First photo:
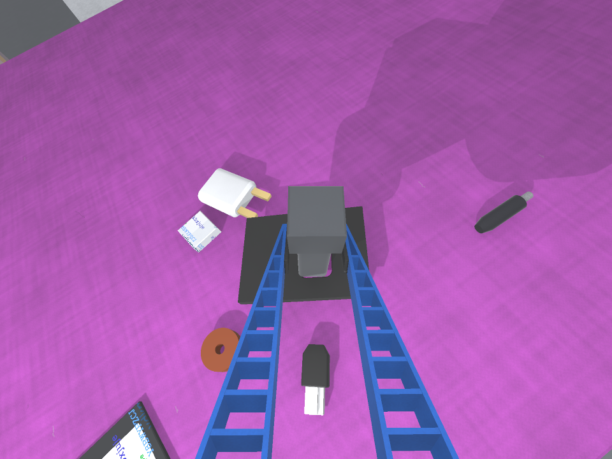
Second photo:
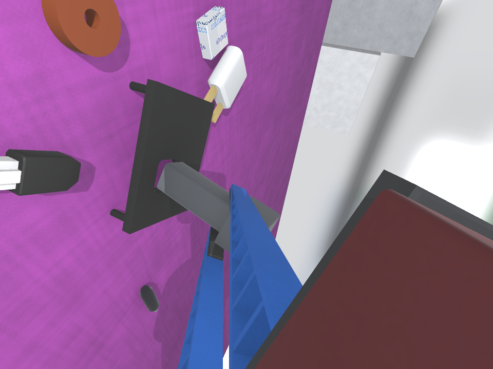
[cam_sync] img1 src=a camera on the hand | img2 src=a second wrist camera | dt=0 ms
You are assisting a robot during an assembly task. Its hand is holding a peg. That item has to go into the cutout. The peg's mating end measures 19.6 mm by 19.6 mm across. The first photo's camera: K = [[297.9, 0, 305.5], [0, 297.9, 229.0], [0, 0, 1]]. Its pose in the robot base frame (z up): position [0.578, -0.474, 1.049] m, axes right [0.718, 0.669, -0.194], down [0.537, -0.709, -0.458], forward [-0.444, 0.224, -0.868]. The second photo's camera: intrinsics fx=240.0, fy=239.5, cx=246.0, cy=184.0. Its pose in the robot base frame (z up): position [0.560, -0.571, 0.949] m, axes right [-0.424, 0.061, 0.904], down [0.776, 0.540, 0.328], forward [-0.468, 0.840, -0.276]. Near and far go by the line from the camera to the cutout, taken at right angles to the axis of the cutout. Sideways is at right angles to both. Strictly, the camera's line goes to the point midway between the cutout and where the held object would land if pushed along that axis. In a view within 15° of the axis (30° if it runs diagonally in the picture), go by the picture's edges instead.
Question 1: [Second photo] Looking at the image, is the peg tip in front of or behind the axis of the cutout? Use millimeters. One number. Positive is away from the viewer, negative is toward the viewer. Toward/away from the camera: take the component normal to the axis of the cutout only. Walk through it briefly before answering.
The second photo: tip at x=170, y=174, cutout at x=167, y=175
The first photo: tip at x=312, y=263, cutout at x=315, y=262
Let g be the gap along the axis, d the offset away from the second photo's camera, and s the offset downward in the second photo
s ≈ -0.9 mm
In the second photo it looks 1.7 mm out along the axis: 0.83 g + 0.56 d = 1.7
In the first photo it looks -2.4 mm across the axis (right is positive): 0.65 d + 0.76 s = -2.4
Solving: g = 3.8 mm, d = -2.6 mm
Answer: -2.6

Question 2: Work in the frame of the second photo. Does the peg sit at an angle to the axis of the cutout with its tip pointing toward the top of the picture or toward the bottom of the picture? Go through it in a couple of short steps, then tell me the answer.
Tip at x=170, y=174
30 mm back along its center line: x=204, y=197
If it were straight, that would be at x=208, y=189
The difference has a component of 9.2 px toward the bottom of the picture
At about 1.55 px/mm, that's 9.2 / 1.55 = 5.9 mm
Its rear end leans asin(5.9 / 30) = 11° that way, so its tip points toward the top of the picture
Answer: up

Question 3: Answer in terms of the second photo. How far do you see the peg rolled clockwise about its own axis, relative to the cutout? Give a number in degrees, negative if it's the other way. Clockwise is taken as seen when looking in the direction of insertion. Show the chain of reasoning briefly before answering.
Across its tip, its midline runs from x=165, y=187 to x=175, y=162
Matched to the cutout, that would run from x=165, y=187 to x=175, y=162
So it's rolled about 0°
Answer: 0
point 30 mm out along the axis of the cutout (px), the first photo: x=307, y=244
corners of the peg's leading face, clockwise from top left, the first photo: x=298, y=250, x=325, y=250, x=326, y=276, x=298, y=276
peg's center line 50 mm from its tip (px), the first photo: x=314, y=232
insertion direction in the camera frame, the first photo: [0.19, 0.46, 0.87]
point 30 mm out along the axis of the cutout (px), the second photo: x=204, y=189
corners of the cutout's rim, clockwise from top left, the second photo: x=159, y=160, x=180, y=159, x=174, y=187, x=153, y=192
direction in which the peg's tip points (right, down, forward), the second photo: [-0.82, -0.51, 0.26]
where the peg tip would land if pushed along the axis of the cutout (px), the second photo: x=166, y=173
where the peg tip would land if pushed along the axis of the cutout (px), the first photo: x=313, y=265
